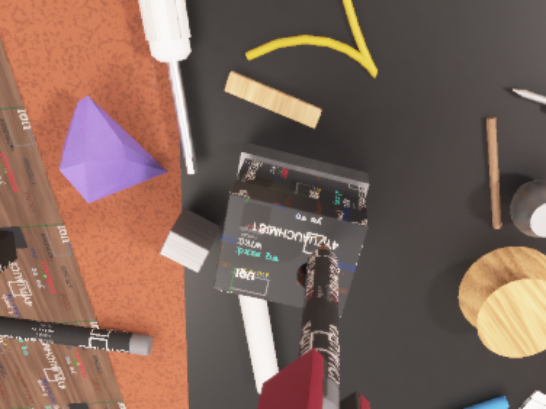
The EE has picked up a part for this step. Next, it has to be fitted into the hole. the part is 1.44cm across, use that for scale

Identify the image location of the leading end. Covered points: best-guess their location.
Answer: (323, 244)

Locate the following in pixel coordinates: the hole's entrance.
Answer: (312, 276)

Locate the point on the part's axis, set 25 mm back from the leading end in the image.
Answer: (322, 266)

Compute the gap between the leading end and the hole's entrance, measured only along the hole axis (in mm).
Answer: 0.2

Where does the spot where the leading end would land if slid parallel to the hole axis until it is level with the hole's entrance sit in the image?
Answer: (323, 244)

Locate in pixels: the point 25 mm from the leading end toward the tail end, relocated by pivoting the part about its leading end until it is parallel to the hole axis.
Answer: (322, 266)

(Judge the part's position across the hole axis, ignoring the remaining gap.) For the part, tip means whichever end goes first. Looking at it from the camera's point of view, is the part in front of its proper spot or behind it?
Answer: front

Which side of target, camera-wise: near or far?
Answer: Near.
